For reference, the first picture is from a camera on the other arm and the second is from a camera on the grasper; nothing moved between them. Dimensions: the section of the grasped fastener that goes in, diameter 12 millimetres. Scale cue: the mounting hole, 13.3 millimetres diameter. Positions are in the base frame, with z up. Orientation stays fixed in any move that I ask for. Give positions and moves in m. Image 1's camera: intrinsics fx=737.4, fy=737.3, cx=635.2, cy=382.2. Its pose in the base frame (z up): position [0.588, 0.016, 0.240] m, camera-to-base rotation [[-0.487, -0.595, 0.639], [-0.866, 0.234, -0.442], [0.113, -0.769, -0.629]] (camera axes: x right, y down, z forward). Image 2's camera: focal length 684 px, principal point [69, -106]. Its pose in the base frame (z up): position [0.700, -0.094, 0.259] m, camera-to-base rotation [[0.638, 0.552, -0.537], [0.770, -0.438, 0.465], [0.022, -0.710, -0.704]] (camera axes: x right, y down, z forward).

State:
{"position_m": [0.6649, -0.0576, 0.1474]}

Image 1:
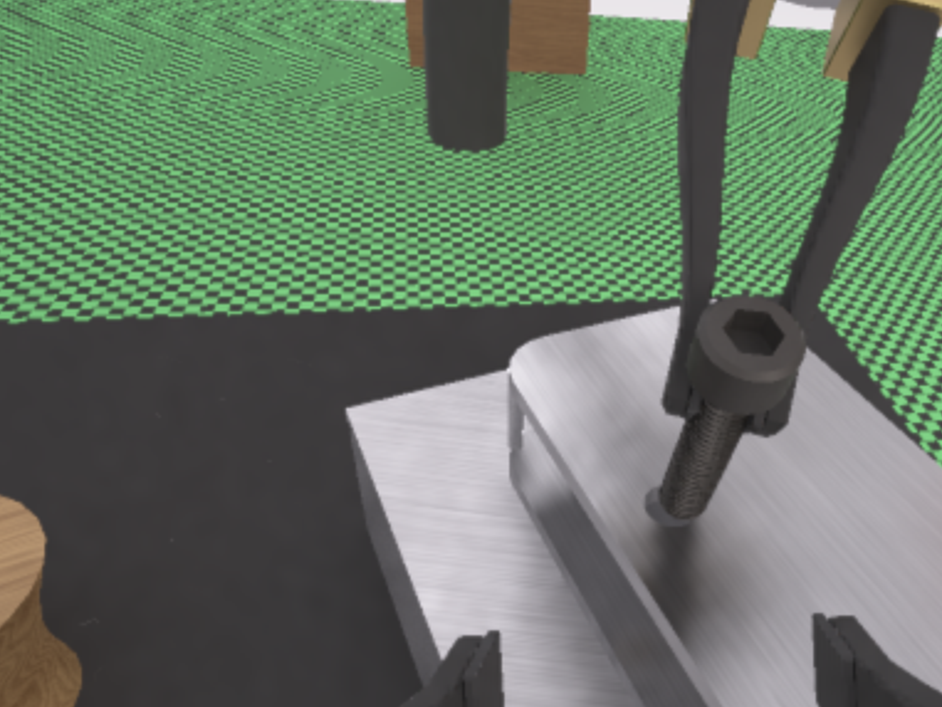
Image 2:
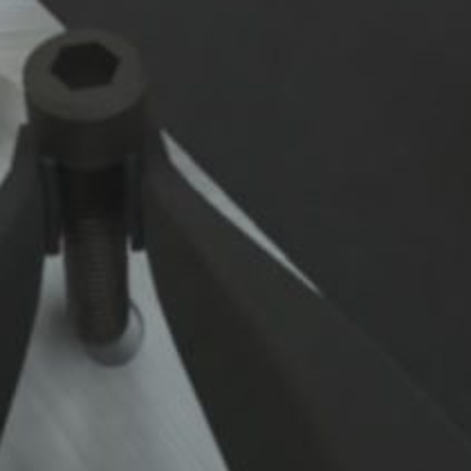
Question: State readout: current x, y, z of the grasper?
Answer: [0.6649, -0.0576, 0.1474]

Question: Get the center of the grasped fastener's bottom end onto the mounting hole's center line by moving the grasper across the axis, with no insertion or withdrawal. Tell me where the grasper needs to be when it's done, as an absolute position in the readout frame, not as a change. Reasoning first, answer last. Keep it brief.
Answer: Now at [0.6649, -0.0576, 0.1474]
Move by [0.0022, 0.0013, 0.0000]
x: 0.6649 + 0.0022 = 0.6671
y: -0.0576 + 0.0013 = -0.0563
z: 0.1474 + 0.0000 = 0.1474
So: [0.6671, -0.0563, 0.1474]
